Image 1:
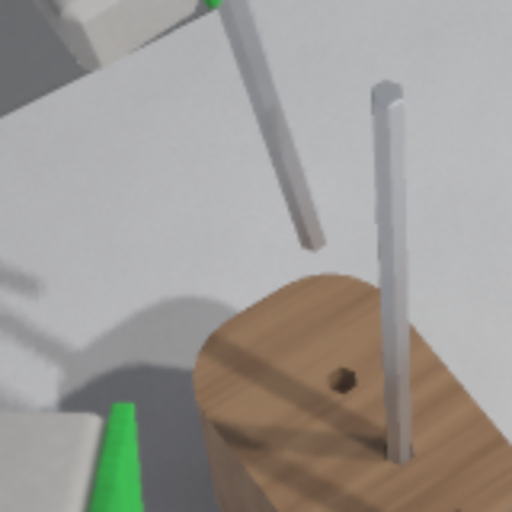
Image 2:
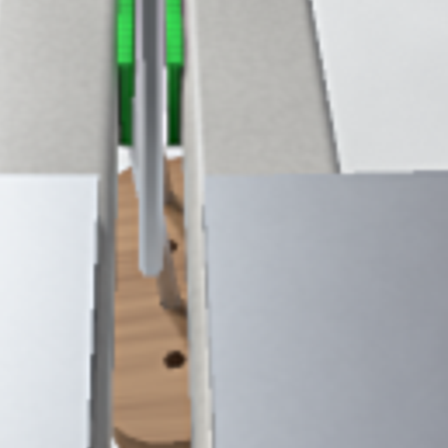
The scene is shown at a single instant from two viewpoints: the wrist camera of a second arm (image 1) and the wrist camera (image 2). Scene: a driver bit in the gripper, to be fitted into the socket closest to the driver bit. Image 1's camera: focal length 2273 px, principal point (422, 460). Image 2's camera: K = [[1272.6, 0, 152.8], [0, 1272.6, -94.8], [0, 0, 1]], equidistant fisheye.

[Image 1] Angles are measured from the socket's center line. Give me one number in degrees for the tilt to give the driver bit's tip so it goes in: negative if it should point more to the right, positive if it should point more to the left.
+6°
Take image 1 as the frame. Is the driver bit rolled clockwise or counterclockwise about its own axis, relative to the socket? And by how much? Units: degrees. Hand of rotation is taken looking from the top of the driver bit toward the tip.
Unclear from this view: somewhere between 26 degrees clockwise and 6 degrees counterclockwise. A closer look or another angle would help.
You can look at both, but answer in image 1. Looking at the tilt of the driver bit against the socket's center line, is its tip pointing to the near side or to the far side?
Far side
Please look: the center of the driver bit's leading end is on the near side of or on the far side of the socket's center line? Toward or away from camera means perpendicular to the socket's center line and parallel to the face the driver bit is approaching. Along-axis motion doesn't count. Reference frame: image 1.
Far side
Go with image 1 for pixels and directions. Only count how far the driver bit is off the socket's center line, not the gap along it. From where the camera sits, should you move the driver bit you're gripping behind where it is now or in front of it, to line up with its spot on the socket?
In front
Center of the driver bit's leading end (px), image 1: (314, 240)
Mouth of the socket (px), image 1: (342, 380)
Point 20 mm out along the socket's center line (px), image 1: (335, 296)
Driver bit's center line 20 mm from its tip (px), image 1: (284, 152)
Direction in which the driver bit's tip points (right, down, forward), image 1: [0.11, 0.37, 0.92]
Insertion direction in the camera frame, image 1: [0.01, 0.45, 0.89]
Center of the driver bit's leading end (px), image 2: (151, 268)
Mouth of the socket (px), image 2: (174, 359)
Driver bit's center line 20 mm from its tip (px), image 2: (150, 165)
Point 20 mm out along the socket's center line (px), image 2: (157, 279)
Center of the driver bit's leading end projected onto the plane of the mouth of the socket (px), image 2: (175, 379)
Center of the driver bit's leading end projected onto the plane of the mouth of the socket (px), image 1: (324, 358)
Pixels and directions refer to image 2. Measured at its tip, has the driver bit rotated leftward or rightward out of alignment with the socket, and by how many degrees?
Leftward, 8°
